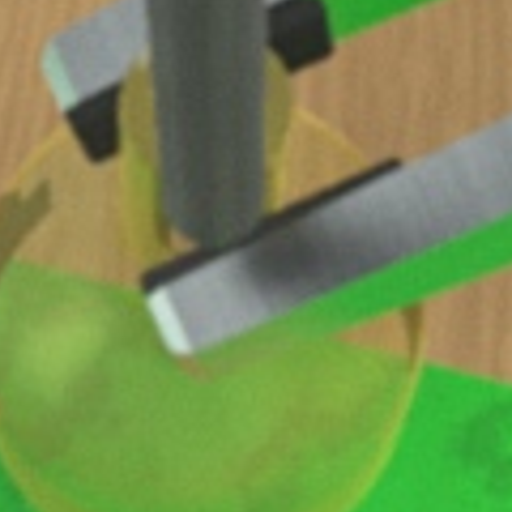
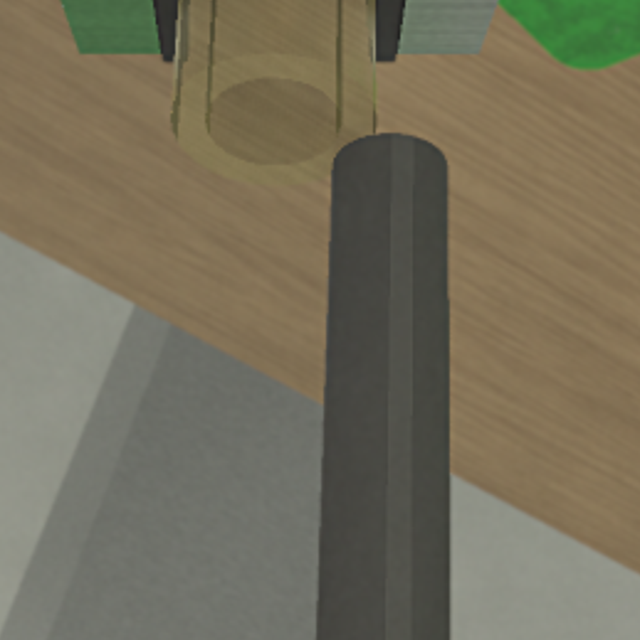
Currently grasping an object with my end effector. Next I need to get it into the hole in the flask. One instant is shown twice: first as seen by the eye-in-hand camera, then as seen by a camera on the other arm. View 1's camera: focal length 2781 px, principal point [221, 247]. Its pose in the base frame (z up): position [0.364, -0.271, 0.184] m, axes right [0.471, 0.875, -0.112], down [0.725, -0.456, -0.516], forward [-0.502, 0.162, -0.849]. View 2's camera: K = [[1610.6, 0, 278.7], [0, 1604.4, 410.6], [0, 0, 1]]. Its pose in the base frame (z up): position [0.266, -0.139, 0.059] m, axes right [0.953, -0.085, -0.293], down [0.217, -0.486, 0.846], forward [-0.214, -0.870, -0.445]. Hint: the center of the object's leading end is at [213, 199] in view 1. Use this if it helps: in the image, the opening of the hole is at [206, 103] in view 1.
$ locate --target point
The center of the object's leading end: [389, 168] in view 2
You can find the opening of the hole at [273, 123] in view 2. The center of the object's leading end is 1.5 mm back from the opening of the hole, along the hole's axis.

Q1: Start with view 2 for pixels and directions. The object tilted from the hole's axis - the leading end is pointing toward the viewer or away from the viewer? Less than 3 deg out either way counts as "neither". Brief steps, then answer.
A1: Leading end at [389, 168]
30 mm back along its center line: [384, 550]
If it were straight, that would be at [396, 546]
The difference has a component of 4.5 px away from the viewer
At about 6.49 px/mm, that's 4.5 / 6.49 = 0.7 mm
Its tail end leans asin(0.7 / 30) = 1° that way, so its leading end points toward the viewer
Final answer: neither

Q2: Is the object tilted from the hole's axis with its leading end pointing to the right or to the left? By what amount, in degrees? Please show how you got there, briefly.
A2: Leading end at [389, 168]
30 mm back along its center line: [384, 550]
If it were straight, that would be at [396, 546]
The difference has a component of 11.1 px to the left
At about 15.77 px/mm, that's 11.1 / 15.77 = 0.7 mm
Its tail end leans asin(0.7 / 30) = 1° that way, so its leading end points to the right
Final answer: right, 1 deg

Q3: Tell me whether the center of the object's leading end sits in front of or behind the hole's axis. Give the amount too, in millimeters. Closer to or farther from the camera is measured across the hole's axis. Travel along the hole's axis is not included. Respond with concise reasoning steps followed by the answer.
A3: View 2: leading end at [389, 168], hole at [273, 123]
View 1: leading end at [213, 199], hole at [206, 103]
Let g be the gap along the axis, d the offset away from view 2's camera, and s the offset to the right in view 2
s ≈ 8.3 mm
In view 2 it looks 3.0 mm out along the axis: 0.77 g + 0.63 d - 0.03 s = 3.0
In view 1 it looks 0.9 mm across the axis (right is positive): -0.88 d + 0.47 s = 0.9
Solving: g = 1.4 mm, d = 3.4 mm
Final answer: behind, 3.4 mm

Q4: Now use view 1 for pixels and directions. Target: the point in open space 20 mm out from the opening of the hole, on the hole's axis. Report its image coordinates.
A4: [210, 14]

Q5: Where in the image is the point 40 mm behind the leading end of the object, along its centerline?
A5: [206, 11]

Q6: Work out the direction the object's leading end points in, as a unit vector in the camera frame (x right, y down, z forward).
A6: [0.01, 0.31, 0.95]

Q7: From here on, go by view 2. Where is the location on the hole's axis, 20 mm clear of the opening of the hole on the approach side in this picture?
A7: [266, 363]

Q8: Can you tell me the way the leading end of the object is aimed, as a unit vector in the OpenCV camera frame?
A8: [0.04, -0.88, 0.47]

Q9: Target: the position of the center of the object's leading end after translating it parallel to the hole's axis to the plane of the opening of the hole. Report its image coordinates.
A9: [389, 152]

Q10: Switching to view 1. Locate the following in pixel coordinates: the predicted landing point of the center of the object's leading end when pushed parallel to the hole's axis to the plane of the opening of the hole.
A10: [213, 204]
